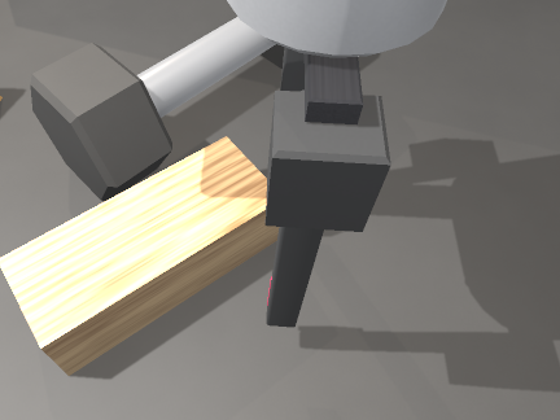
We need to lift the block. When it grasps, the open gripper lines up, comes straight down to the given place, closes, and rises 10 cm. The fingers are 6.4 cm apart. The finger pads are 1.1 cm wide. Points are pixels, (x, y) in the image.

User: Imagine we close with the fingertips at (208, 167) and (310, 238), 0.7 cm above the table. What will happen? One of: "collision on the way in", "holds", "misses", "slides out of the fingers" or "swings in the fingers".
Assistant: slides out of the fingers
